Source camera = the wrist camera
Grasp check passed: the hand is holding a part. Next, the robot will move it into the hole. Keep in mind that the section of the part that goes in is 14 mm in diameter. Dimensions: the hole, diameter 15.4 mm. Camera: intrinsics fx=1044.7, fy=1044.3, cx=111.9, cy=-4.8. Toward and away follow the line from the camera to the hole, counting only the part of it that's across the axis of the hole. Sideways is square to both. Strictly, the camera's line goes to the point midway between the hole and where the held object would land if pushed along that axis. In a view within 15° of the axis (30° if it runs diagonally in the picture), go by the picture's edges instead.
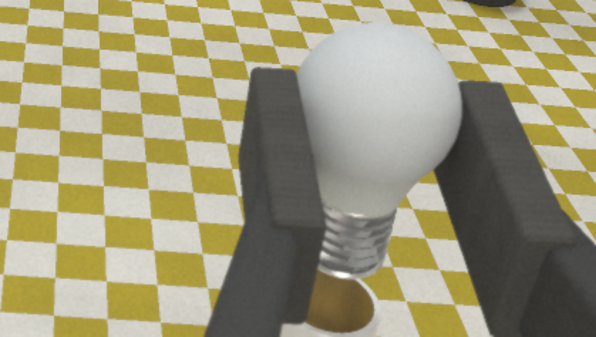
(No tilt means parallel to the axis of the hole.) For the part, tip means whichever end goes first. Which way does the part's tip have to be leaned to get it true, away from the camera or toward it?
Toward
